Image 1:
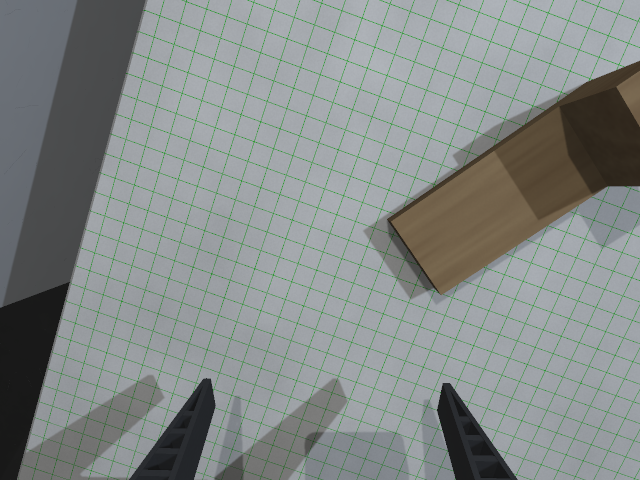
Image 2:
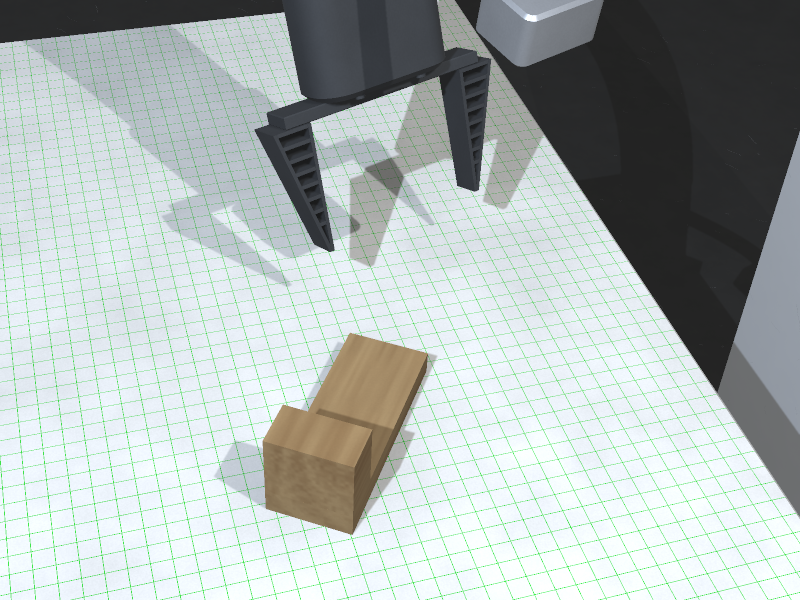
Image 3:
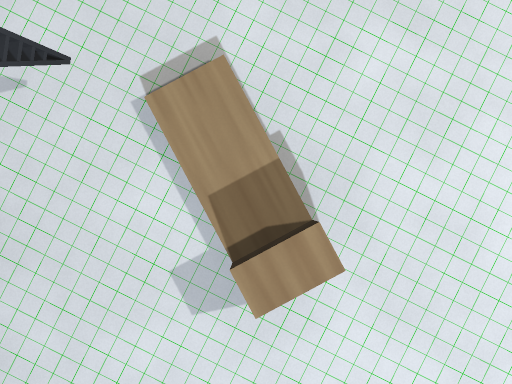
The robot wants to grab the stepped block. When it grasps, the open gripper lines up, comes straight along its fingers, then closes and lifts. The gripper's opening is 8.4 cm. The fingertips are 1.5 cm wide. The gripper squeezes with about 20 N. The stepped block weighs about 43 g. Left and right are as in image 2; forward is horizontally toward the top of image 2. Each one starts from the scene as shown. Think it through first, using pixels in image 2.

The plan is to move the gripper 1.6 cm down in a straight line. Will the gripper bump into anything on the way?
Path of the gripper's tip: (398, 216) to (397, 242)
Height above the table: 4.0 cm to 2.4 cm
Nothing is in the way.
Answer: No

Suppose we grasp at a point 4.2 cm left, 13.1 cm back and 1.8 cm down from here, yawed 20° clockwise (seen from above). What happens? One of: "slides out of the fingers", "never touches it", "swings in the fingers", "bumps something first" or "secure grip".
Open fingertips: (197, 458) and (393, 423)
Their height above the table: 2.2 cm
Way in: clear.
The fingers overlap it by 2.0 cm from their tips.
They meet a corner or a slope.
That's too steep for friction to hold.
Answer: slides out of the fingers

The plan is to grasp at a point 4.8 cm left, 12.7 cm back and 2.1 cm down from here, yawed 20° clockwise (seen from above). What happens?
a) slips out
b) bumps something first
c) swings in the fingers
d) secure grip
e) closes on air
Open fingertips: (183, 455) and (379, 420)
Their height above the table: 1.9 cm
Way in: clear.
The fingers overlap it by 0.9 cm from their tips.
They meet a corner or a slope.
That's too steep for friction to hold.
Answer: a

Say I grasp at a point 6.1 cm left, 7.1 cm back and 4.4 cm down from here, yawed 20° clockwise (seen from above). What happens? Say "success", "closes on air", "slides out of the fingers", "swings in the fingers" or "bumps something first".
Open fingertips: (175, 395) and (352, 366)
Their height above the table: -0.4 cm
Way in: a finger hits the stepped block at (349, 333).
Answer: bumps something first

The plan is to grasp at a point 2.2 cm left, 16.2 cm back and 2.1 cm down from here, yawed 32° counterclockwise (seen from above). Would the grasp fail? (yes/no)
Open fingertips: (295, 586) and (382, 434)
Their height above the table: 1.9 cm
Way in: clear.
The fingers overlap it by 2.8 cm from their tips.
Width at the pads: 2.0 cm
Once gripped, the pads press on it head-on.
Weight: about 43 g
Center of mass: (339, 438)
The pads can hold that.
Answer: no
